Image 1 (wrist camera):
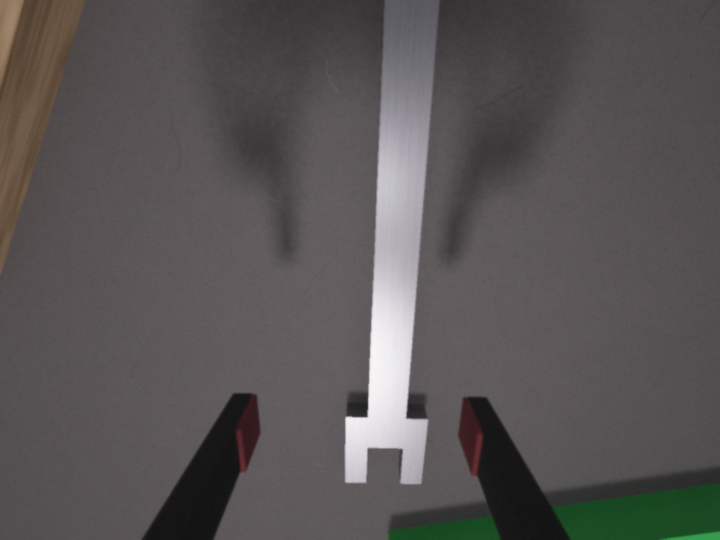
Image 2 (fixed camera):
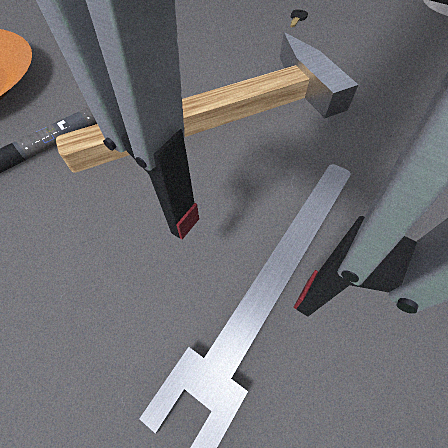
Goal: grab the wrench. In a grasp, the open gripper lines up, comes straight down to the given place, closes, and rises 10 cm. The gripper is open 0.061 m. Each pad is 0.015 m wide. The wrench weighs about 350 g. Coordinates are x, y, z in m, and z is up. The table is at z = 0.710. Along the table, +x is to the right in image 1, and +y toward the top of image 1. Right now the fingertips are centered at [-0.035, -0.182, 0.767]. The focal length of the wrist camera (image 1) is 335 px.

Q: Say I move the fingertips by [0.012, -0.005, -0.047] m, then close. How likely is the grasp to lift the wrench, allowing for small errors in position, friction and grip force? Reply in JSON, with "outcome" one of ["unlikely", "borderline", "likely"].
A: {"outcome": "borderline"}
